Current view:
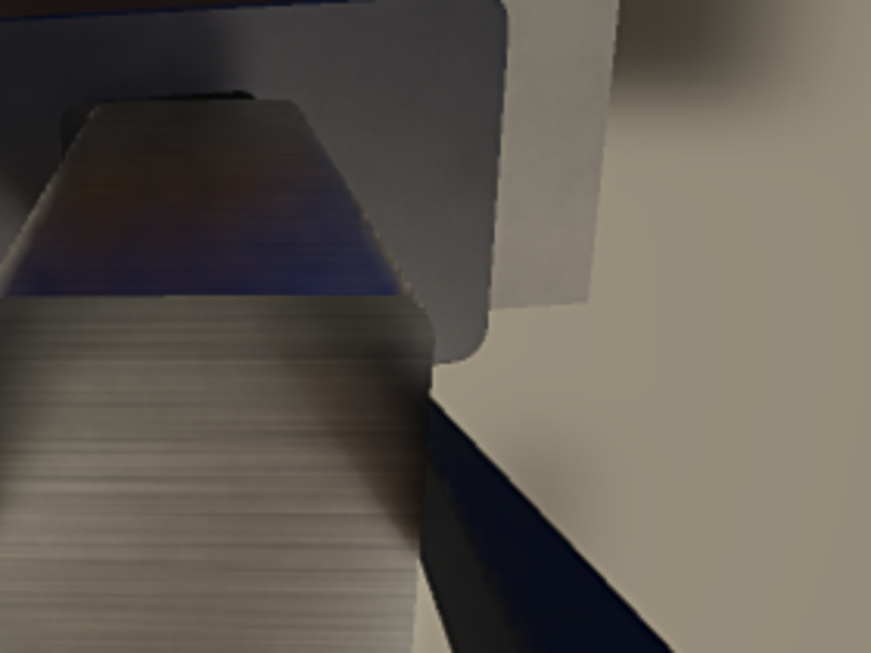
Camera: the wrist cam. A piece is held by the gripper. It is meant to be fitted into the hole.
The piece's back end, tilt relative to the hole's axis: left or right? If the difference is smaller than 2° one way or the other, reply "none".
Left

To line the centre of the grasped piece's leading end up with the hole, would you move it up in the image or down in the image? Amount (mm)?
0.7 mm down

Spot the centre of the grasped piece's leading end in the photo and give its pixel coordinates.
(195, 206)

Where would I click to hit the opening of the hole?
(164, 198)

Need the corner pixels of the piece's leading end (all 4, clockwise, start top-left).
(86, 102), (304, 98), (298, 306), (94, 307)

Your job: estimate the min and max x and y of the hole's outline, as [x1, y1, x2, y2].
[59, 89, 259, 304]

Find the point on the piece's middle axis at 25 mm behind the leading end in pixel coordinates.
(195, 243)

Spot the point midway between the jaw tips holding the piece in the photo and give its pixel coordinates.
(196, 420)

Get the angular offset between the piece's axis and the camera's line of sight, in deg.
13

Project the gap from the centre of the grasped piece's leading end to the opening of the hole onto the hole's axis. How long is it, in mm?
11.7 mm

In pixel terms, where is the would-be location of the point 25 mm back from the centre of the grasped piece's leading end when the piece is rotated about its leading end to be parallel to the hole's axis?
(241, 240)

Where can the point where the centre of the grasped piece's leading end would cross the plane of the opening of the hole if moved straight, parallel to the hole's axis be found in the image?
(177, 193)

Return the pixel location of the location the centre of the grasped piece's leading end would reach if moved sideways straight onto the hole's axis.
(181, 211)

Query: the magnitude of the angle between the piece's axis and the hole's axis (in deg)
17
